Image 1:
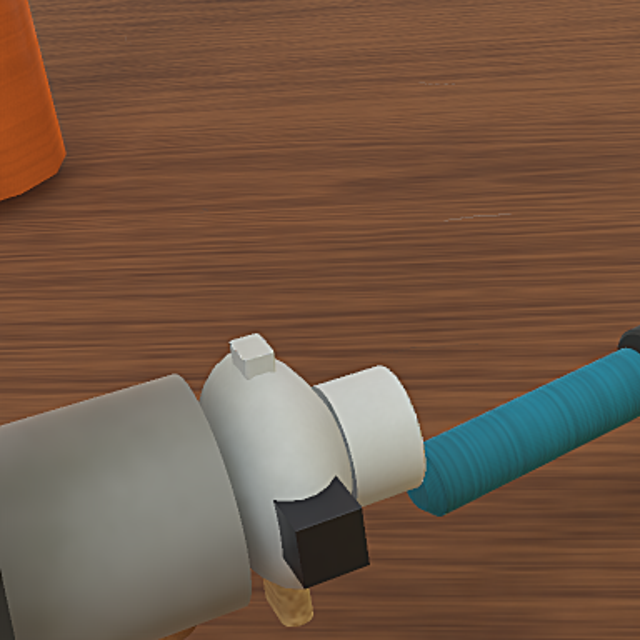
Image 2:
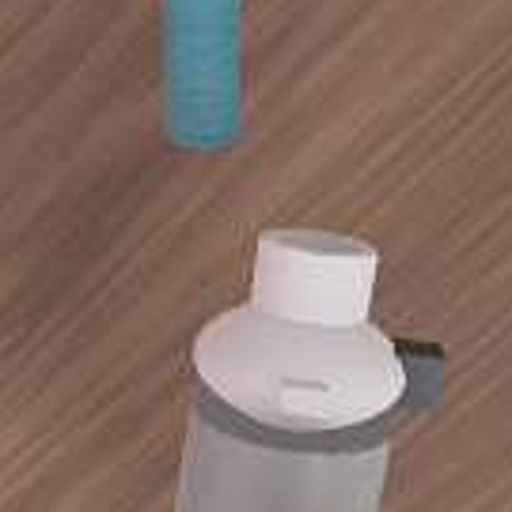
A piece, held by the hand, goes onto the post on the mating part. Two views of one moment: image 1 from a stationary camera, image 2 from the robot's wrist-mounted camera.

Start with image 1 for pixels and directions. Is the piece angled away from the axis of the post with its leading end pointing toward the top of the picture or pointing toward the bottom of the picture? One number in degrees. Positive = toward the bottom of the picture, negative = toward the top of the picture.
+6
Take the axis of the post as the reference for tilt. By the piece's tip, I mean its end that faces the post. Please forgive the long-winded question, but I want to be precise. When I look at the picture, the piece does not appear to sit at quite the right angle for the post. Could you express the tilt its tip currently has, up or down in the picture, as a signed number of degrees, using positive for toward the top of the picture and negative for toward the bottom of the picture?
-6°
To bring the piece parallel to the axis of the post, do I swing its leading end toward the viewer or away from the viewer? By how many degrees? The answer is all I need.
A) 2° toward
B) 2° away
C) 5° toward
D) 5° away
D
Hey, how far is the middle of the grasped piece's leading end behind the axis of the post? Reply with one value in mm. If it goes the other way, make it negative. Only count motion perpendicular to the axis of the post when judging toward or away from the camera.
-27
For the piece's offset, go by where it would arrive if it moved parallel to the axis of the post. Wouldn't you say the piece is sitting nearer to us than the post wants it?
Yes
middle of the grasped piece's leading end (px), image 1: [399, 425]
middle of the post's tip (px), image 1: [415, 487]
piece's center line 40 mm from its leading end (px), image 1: [90, 529]
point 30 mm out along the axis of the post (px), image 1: [233, 576]
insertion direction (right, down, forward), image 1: [0.80, -0.32, 0.51]
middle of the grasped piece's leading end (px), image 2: [319, 242]
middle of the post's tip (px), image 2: [203, 144]
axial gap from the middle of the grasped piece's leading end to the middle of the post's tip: 10 mm
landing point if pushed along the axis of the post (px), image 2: [320, 169]
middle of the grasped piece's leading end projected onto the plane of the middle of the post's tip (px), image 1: [461, 397]
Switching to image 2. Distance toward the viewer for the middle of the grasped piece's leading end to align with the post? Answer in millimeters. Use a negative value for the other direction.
-23
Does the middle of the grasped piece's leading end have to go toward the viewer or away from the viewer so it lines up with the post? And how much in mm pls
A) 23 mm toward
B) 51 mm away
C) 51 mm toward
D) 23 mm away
D
